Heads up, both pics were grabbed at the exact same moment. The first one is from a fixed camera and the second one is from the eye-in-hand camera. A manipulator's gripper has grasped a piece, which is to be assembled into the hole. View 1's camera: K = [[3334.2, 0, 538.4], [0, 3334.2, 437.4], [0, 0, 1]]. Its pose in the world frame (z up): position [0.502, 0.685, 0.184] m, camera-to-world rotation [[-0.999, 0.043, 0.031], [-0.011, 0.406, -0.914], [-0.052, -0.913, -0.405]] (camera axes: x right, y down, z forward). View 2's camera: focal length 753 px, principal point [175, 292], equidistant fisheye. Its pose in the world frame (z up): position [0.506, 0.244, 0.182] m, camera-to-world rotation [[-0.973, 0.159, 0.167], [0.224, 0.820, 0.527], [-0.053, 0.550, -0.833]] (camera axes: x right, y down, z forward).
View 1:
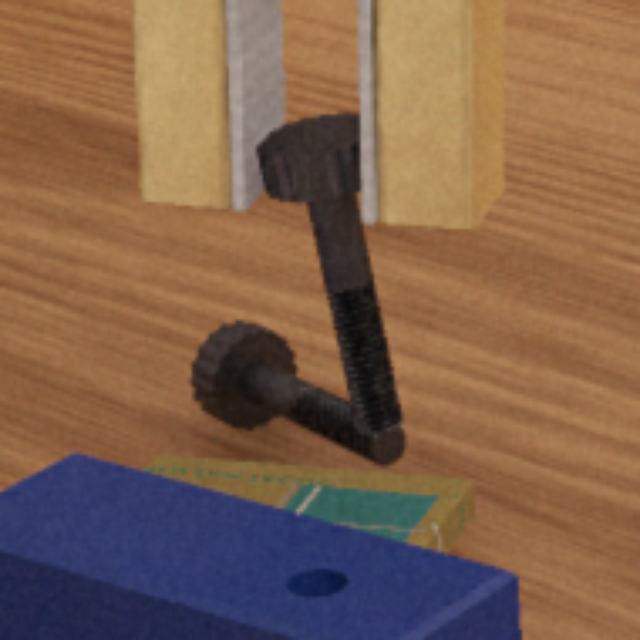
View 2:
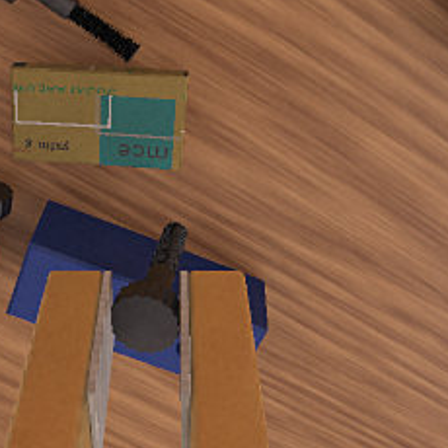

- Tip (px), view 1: [379, 425]
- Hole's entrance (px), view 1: [317, 583]
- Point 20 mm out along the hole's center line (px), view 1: [302, 413]
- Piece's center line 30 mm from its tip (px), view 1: [329, 188]
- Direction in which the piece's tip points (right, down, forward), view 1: [0.17, 0.90, 0.40]
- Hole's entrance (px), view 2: [188, 349]
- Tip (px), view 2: [175, 232]
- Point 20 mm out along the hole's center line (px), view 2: [185, 399]
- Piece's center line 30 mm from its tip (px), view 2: [150, 306]
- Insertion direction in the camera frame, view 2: [0.05, -0.55, 0.83]
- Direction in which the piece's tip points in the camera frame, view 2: [0.17, -0.56, 0.81]
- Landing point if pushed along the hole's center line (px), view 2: [176, 227]
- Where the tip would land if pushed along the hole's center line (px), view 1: [381, 444]
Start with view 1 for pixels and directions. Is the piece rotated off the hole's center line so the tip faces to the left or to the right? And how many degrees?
Right, 7°
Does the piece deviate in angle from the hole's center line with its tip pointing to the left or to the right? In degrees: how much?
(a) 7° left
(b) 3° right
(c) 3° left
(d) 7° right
d
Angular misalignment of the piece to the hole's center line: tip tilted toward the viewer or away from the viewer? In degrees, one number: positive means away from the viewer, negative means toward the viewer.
-1
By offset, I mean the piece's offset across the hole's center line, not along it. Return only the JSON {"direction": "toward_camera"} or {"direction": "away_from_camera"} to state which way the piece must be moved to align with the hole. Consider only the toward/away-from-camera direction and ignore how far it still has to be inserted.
{"direction": "toward_camera"}
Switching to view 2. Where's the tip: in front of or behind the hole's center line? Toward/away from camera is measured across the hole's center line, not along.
In front
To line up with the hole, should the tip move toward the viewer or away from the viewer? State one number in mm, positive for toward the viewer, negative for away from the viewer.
-36.2
